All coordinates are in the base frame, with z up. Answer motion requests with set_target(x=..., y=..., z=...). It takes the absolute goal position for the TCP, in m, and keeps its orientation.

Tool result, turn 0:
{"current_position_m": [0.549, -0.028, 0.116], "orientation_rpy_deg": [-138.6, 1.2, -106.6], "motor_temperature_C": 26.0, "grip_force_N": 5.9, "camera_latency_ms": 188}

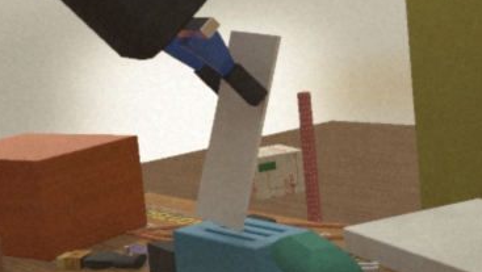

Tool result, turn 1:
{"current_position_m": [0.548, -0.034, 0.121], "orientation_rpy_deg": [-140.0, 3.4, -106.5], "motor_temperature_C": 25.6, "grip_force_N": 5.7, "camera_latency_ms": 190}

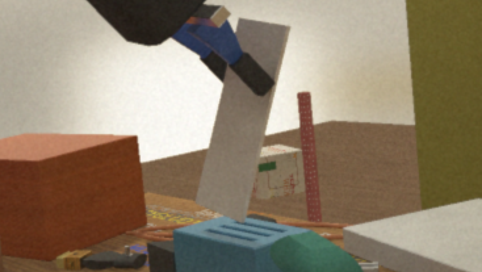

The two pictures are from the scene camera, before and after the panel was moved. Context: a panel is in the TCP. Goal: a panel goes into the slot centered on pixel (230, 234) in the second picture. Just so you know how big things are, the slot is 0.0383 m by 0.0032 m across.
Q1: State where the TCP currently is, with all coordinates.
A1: [0.548, -0.034, 0.121]
